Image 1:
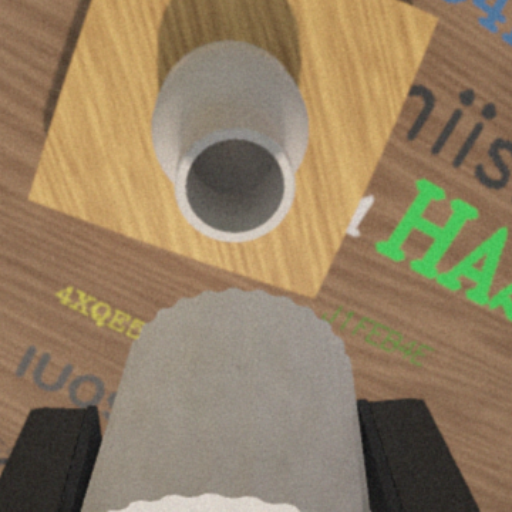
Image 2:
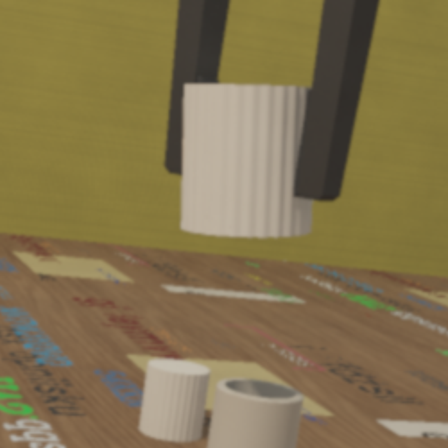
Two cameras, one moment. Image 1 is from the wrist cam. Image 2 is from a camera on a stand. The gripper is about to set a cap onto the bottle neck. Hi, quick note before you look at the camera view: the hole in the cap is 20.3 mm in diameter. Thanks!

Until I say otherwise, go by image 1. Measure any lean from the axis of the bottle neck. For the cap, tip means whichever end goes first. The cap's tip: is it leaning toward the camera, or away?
toward

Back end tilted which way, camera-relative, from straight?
Away from the camera.

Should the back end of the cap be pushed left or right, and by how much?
Right, 5°

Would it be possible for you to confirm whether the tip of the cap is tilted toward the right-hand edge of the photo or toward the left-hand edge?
It is tilted toward the right-hand edge.

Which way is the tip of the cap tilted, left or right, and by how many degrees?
Right, 5 degrees

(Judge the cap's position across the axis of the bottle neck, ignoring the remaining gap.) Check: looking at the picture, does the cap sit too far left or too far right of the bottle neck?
Too far left

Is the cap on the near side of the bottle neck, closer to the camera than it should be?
No
